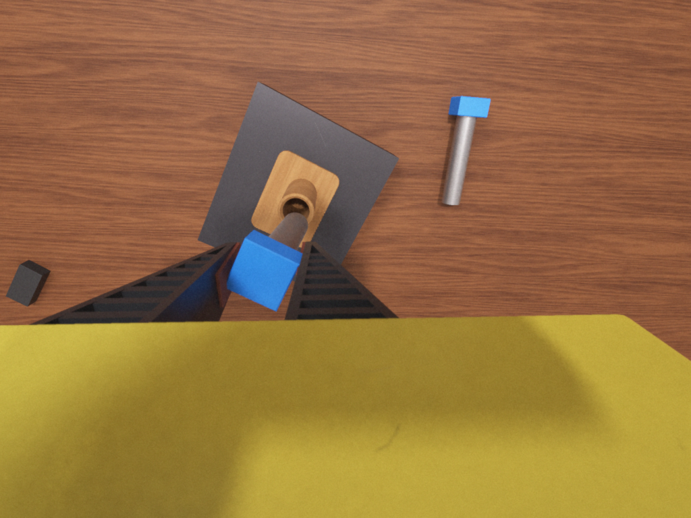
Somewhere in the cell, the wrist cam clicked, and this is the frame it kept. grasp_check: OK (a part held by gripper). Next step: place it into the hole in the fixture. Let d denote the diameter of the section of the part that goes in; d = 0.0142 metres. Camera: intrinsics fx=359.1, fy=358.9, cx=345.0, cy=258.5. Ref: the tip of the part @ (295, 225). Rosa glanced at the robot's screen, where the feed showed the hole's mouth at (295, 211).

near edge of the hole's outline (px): (299, 199)
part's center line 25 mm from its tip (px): (287, 237)
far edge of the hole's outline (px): (292, 224)
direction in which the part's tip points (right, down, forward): [0.03, -0.33, 0.94]
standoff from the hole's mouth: 12.4 mm
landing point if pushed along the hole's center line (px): (297, 218)
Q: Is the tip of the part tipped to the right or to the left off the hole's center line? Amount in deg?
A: right, 5.1°
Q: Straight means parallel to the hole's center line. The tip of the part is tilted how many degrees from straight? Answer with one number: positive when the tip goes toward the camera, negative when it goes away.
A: -1.9°
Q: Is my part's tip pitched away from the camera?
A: Yes.
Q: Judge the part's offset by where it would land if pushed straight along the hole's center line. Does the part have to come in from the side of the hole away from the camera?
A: Yes
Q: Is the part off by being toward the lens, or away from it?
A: Away from the lens, 3.8 mm.
